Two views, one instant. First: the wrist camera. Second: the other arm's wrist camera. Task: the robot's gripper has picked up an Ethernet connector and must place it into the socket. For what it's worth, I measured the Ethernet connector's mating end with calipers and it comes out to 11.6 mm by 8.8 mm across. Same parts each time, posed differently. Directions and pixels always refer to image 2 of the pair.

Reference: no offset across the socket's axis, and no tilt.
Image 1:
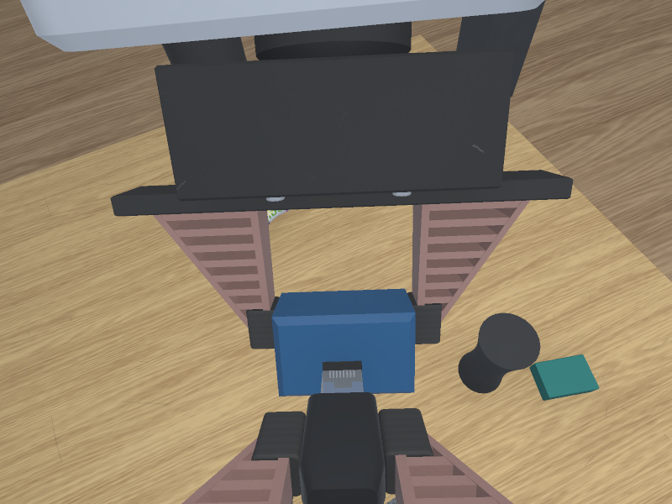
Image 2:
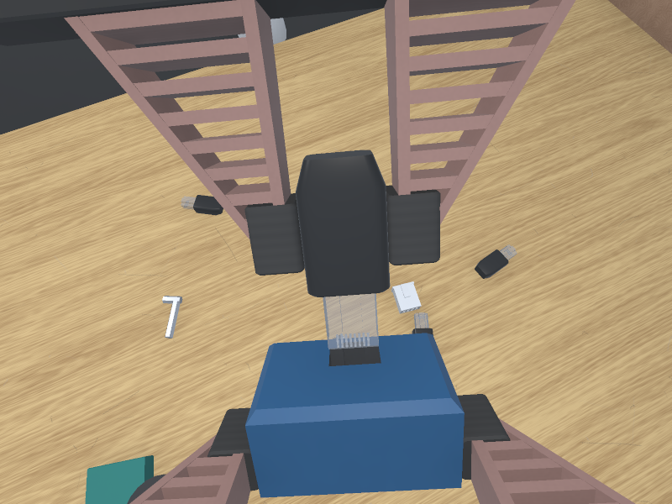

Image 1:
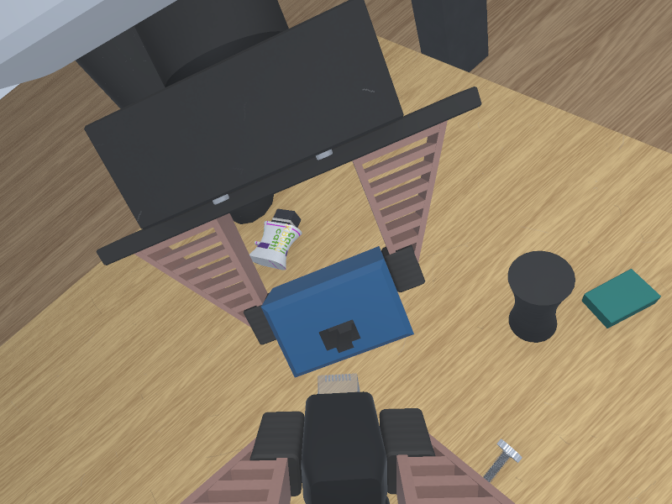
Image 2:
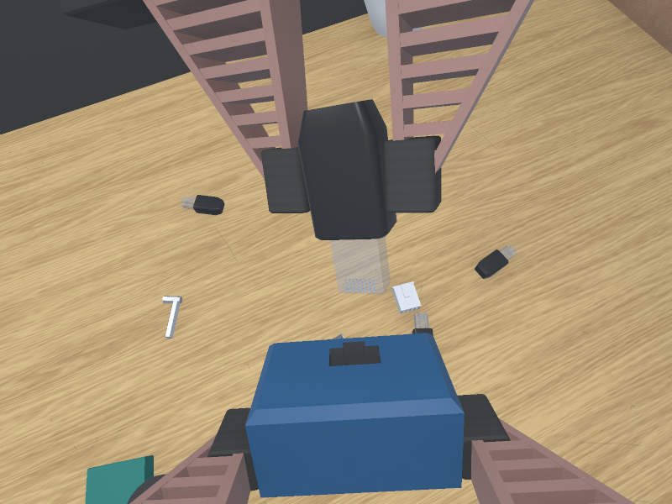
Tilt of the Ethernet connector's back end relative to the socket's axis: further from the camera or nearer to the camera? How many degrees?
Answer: 0 deg
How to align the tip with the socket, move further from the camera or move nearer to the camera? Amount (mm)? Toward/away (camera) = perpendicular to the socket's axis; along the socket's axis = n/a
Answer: nearer, 9 mm
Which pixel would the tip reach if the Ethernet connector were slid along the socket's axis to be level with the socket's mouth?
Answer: (368, 334)
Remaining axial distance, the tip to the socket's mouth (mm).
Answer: 14 mm

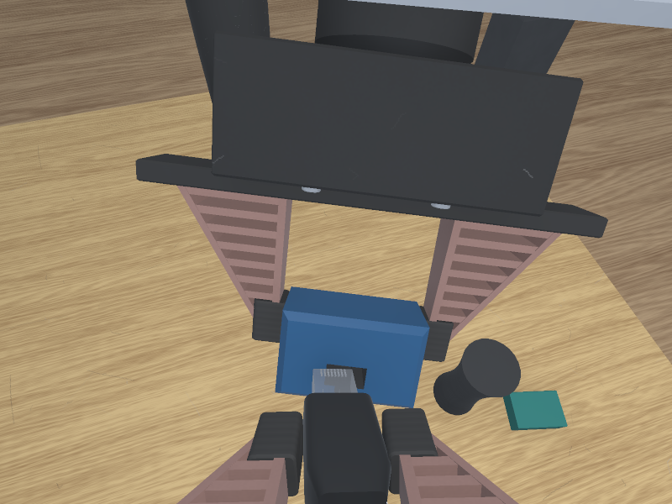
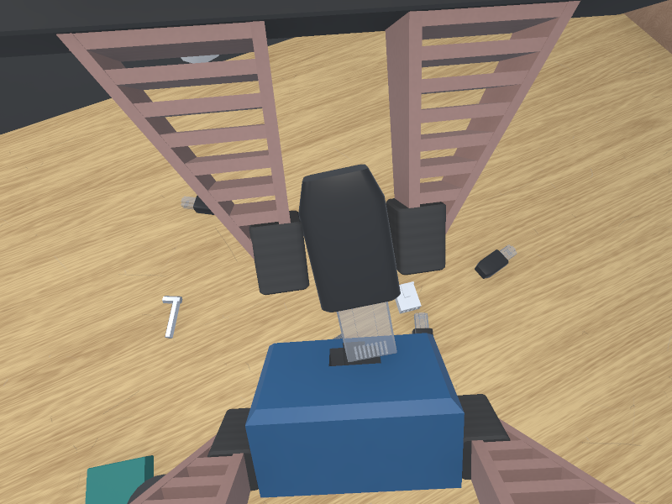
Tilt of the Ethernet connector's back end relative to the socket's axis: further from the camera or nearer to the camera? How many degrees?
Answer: further, 1 deg
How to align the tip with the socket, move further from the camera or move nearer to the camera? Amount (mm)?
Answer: 0 mm
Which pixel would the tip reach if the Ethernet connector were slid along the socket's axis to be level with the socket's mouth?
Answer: (371, 353)
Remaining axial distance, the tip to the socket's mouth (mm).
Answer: 1 mm
